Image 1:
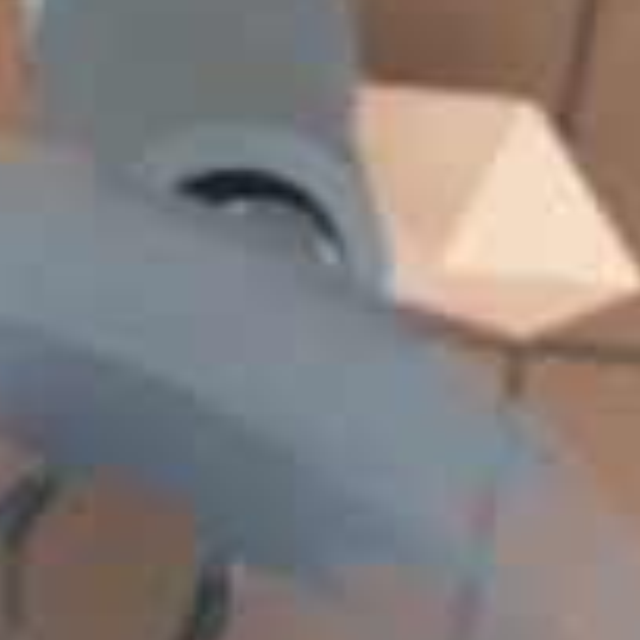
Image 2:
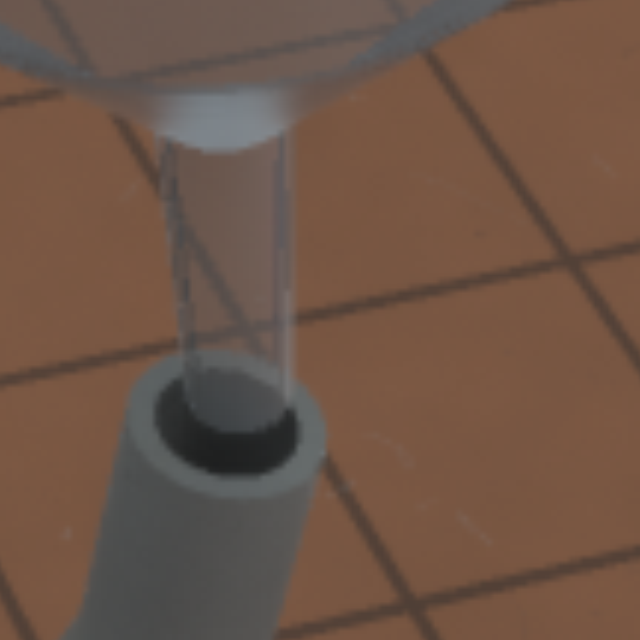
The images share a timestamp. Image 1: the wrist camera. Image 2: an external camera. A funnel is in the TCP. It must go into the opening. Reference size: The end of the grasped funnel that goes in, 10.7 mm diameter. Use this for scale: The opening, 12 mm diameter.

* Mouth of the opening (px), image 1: (231, 282)
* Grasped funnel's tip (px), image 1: (258, 281)
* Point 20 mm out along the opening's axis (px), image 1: (257, 426)
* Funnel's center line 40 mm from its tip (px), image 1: (88, 607)
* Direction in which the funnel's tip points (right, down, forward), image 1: [0.26, -0.49, 0.83]
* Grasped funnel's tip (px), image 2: (238, 390)
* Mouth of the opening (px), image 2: (226, 422)
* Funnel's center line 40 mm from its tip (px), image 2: (221, 74)
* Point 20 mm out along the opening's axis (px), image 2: (269, 251)
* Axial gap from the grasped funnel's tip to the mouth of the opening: 3 mm
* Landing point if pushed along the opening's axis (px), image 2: (233, 411)
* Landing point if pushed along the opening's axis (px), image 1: (254, 265)
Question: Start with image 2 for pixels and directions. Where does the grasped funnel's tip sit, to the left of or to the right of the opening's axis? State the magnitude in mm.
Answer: 0 mm
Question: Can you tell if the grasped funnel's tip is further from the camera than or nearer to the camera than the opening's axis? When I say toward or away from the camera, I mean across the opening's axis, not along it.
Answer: Further
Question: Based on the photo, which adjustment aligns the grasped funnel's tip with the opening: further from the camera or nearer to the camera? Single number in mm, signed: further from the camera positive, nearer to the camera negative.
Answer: -1
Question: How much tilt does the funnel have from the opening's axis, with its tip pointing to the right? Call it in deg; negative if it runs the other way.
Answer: 10
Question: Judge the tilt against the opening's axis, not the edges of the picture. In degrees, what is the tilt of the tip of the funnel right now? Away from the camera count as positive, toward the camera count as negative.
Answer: +9°
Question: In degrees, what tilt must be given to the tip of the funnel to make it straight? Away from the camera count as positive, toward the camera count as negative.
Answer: -9°
